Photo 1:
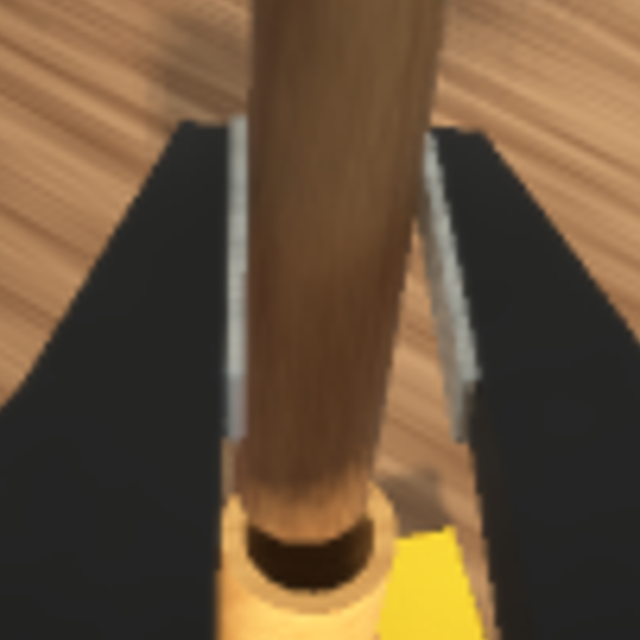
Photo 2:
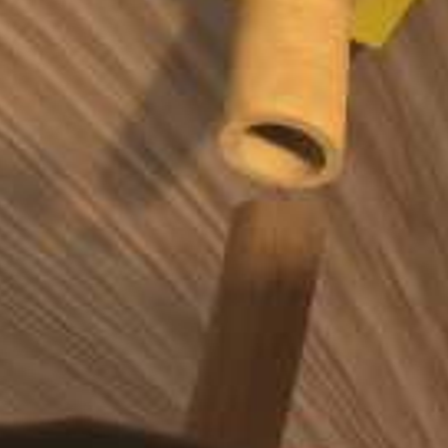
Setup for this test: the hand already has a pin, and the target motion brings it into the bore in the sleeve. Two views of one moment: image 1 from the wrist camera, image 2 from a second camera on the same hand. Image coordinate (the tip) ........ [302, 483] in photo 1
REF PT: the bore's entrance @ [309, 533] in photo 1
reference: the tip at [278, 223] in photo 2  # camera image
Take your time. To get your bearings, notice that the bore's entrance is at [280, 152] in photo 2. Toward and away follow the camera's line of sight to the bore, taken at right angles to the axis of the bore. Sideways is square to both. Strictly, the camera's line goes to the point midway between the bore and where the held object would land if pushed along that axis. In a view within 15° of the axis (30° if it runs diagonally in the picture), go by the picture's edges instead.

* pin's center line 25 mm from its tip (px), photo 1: [318, 330]
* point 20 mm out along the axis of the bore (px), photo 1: [321, 439]
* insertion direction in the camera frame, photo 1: [-0.01, 0.64, 0.77]
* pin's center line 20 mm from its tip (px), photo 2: [250, 360]
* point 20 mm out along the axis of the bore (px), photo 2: [261, 277]
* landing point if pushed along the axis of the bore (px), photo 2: [287, 156]
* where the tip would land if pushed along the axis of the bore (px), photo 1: [297, 533]

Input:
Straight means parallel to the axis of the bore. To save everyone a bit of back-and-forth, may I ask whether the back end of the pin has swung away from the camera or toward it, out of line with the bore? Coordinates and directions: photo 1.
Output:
Away

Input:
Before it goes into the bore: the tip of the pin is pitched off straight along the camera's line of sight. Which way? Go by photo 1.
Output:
Toward the lens
